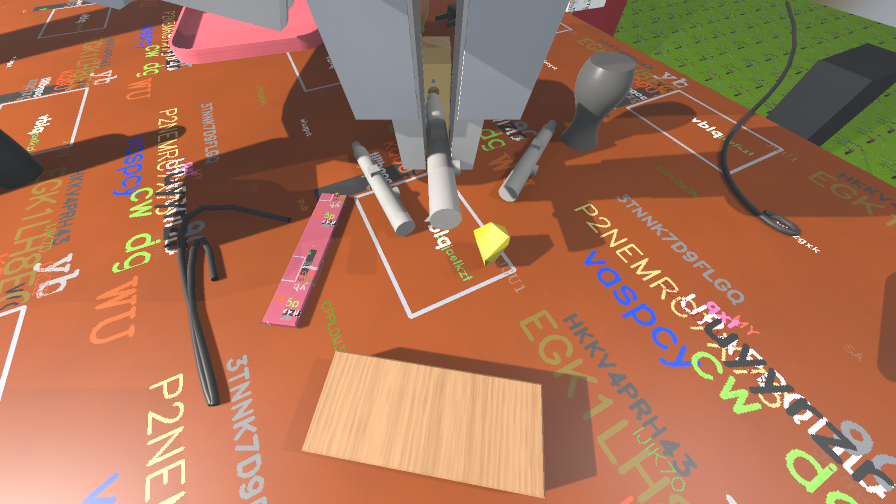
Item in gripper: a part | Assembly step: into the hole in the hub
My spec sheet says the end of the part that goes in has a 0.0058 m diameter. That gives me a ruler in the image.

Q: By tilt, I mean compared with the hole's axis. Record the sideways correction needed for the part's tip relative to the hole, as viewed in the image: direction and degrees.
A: Right, 2.4°

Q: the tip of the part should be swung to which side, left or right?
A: right

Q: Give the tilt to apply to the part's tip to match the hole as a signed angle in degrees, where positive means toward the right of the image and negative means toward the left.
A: +2.4°

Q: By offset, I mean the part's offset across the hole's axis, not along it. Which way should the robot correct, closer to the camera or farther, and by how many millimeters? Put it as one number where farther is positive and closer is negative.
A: +8 mm

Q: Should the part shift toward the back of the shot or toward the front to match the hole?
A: Toward the back

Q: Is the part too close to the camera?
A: Yes.
